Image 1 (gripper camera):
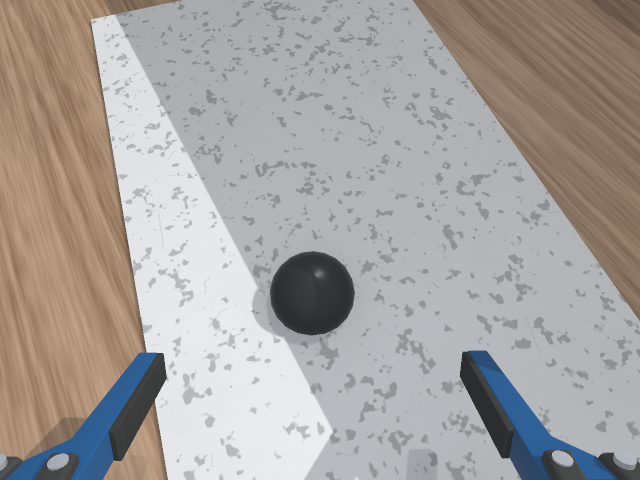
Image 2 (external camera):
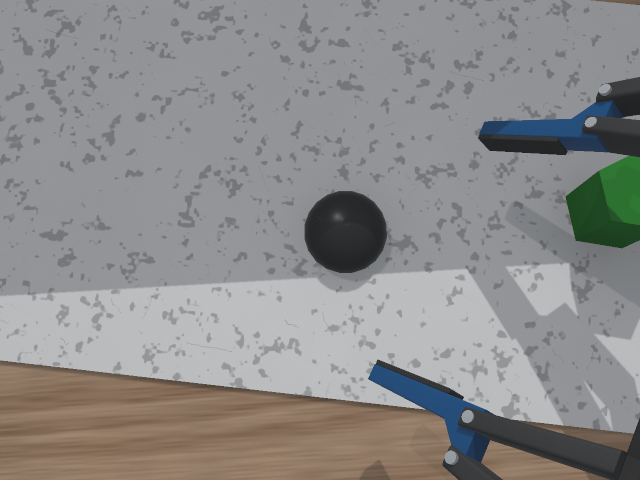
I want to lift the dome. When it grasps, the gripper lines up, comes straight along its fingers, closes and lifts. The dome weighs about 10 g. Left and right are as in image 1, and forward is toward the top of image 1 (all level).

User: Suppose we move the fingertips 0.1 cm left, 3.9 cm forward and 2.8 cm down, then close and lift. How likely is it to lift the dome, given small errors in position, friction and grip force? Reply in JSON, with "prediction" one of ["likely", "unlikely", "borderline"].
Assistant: {"prediction": "borderline"}

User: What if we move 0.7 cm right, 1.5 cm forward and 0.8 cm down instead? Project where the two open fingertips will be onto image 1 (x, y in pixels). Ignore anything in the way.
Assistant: [196, 331] and [467, 329]

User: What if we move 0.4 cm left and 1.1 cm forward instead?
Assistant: [158, 334] and [444, 333]

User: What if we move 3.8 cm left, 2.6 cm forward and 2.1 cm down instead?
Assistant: [103, 312] and [349, 311]
